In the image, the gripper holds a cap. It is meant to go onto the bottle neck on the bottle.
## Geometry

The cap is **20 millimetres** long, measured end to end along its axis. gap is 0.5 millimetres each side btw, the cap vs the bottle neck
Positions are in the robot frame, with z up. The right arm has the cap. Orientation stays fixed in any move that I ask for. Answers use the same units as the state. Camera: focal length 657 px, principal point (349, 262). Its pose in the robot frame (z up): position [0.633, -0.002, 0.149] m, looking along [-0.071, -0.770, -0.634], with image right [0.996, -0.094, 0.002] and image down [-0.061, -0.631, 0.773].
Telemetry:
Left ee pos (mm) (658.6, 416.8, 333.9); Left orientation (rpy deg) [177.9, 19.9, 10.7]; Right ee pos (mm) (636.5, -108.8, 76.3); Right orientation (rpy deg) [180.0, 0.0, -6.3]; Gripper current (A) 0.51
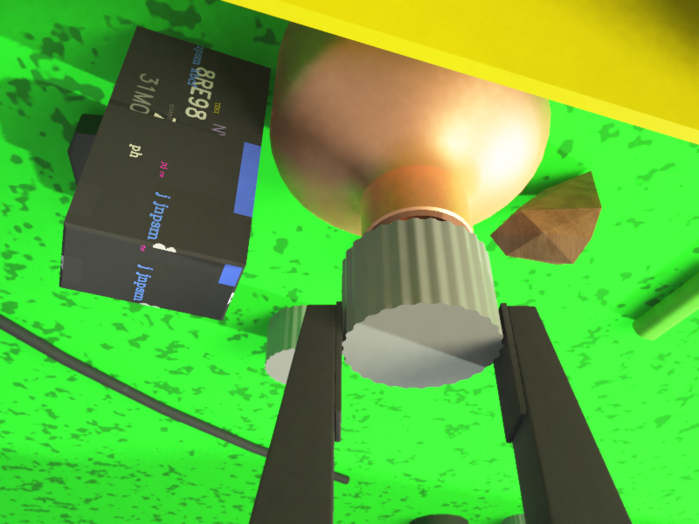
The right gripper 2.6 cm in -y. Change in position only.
(0.0, -26.0, 0.0)
